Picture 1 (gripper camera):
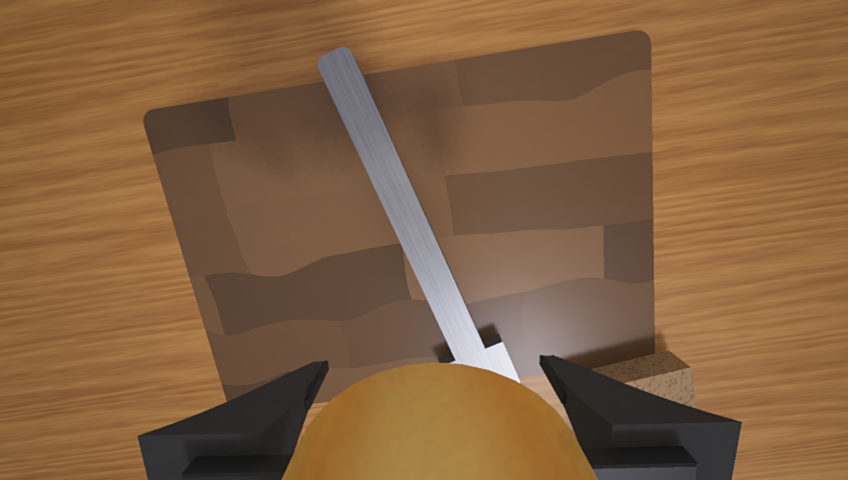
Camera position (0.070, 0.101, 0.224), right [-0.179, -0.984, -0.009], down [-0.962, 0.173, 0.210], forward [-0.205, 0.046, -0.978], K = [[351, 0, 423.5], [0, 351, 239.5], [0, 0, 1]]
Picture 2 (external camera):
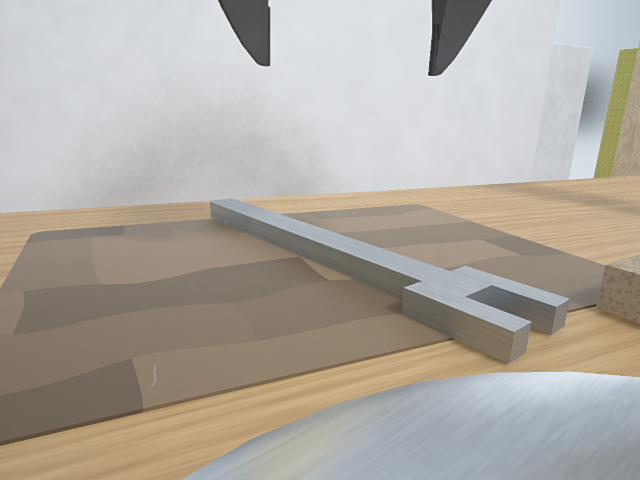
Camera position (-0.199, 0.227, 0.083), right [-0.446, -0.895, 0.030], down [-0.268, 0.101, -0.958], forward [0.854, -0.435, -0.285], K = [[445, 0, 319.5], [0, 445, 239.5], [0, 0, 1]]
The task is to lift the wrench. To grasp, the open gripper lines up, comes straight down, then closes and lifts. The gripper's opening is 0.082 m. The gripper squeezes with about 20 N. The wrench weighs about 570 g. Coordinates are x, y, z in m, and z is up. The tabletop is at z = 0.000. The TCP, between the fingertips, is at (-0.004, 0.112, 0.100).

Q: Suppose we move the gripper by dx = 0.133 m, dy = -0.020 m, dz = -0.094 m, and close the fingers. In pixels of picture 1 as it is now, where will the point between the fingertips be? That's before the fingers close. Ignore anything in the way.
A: (425, 58)

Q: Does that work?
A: No.
